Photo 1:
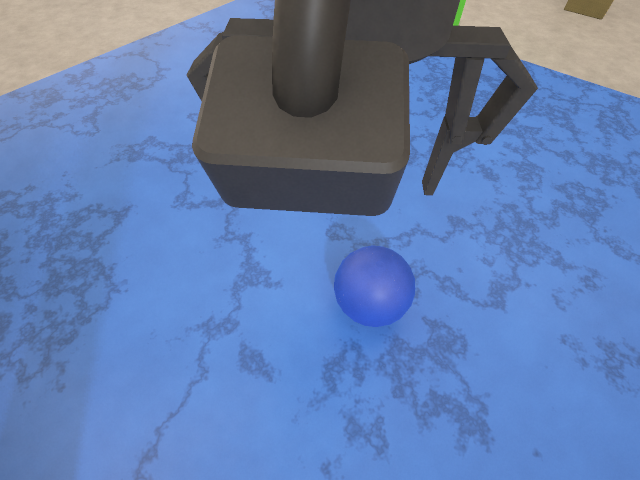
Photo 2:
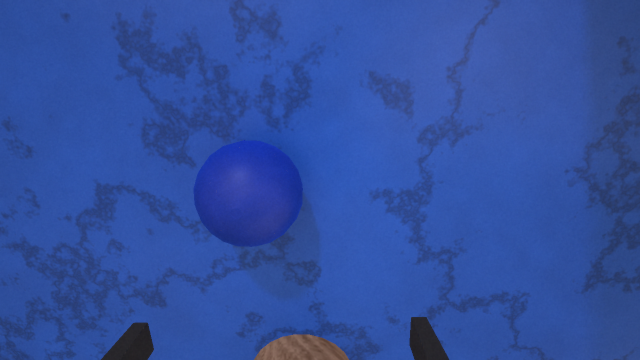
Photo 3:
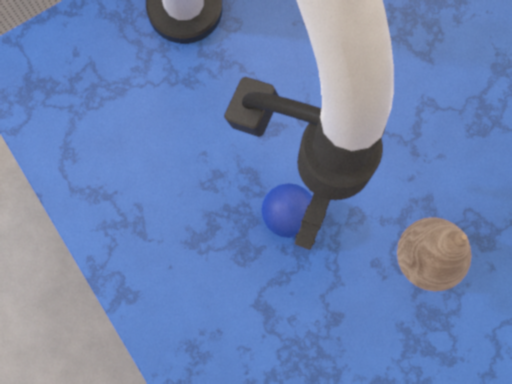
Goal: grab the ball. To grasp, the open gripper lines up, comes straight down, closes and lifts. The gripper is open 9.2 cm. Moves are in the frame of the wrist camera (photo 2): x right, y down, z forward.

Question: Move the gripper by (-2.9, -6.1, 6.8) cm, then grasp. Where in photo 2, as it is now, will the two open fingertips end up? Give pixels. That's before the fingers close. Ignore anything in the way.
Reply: (165, 171) and (324, 167)

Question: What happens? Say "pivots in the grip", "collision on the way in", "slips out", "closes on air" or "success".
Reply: success

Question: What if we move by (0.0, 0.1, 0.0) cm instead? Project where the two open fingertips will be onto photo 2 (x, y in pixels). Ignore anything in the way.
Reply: (151, 338) and (410, 333)

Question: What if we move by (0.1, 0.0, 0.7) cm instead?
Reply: (162, 327) and (406, 322)

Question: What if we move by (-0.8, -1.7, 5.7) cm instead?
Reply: (194, 252) and (364, 247)

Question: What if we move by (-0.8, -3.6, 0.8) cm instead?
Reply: (141, 231) and (381, 225)

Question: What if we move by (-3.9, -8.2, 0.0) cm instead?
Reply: (41, 106) and (299, 98)

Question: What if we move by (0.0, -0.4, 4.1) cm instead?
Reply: (197, 286) and (385, 282)

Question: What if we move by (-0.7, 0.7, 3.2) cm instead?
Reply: (173, 316) and (373, 312)

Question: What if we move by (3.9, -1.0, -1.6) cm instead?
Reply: (249, 330) and (556, 323)
